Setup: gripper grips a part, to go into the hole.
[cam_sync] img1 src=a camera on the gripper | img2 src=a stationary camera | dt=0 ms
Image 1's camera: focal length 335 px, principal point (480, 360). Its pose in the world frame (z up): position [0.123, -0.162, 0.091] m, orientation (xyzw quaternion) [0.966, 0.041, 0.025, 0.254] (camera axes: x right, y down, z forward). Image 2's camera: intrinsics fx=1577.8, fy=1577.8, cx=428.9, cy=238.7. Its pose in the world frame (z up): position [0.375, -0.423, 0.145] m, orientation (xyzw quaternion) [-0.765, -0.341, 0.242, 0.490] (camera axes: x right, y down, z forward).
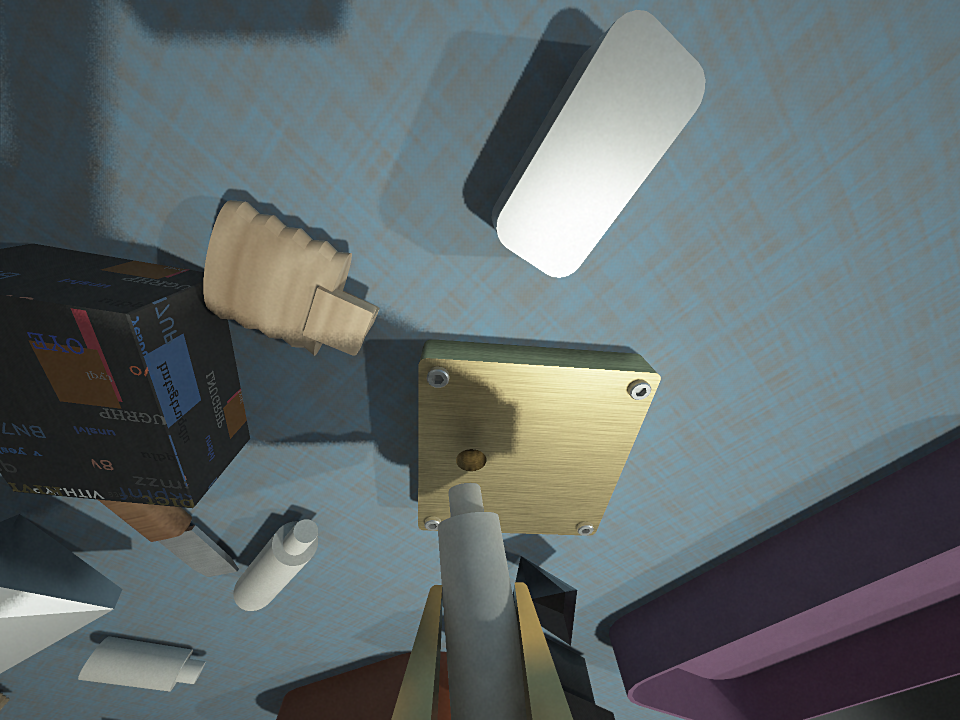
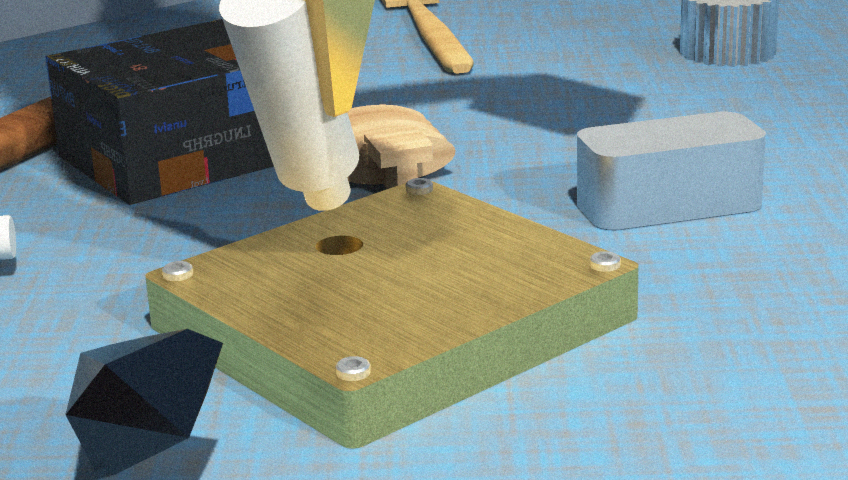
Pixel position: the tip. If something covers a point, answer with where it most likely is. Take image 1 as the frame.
(464, 488)

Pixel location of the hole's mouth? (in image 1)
(471, 460)

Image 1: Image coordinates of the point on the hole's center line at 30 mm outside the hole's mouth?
(471, 551)

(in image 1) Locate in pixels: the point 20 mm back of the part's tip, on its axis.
(473, 565)

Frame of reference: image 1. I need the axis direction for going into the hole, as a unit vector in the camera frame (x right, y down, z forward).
[-0.03, -0.49, 0.87]

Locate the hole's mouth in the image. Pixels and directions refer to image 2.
(339, 245)

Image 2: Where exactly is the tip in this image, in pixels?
(328, 195)

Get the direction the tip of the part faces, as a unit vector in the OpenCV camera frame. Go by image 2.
[0.19, 0.70, 0.69]

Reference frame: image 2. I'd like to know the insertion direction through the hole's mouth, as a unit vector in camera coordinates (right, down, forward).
[0.04, 0.91, 0.40]

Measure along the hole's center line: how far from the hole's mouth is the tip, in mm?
10.8 mm

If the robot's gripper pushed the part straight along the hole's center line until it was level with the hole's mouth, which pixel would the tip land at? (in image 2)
(331, 242)

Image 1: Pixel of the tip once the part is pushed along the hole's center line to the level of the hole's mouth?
(464, 461)

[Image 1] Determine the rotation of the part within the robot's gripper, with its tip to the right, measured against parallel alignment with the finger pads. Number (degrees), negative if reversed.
-7

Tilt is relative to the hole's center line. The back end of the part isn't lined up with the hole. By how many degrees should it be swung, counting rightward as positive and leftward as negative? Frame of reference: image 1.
-8°

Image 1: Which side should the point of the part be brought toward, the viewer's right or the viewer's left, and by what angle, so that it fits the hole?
The viewer's right, 8°

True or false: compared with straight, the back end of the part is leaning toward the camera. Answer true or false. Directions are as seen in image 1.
false

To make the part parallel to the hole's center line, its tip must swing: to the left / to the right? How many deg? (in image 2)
Left, 11°

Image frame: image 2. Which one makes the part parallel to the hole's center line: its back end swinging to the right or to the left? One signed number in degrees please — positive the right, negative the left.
11
